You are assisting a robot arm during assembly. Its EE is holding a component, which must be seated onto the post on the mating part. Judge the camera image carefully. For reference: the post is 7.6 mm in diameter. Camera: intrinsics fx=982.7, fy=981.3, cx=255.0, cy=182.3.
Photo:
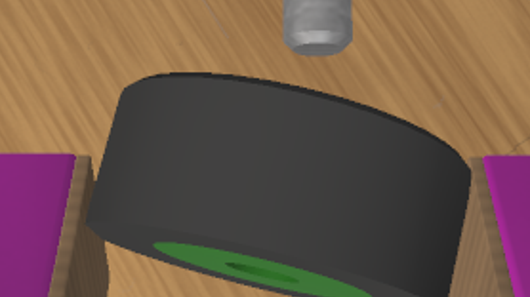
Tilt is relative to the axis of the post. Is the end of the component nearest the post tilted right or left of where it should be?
right
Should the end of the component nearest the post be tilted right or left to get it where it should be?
left
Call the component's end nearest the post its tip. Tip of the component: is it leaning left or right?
Right.
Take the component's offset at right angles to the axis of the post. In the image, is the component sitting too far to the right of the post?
No
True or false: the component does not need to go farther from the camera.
False
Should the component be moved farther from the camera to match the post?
Yes
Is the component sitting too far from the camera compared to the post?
No
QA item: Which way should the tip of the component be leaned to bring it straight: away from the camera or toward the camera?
The tip should be leaned 4° toward the camera.
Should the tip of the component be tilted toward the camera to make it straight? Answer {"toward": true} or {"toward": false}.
{"toward": true}
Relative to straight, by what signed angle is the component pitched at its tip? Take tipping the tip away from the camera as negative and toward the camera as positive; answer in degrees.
-4°
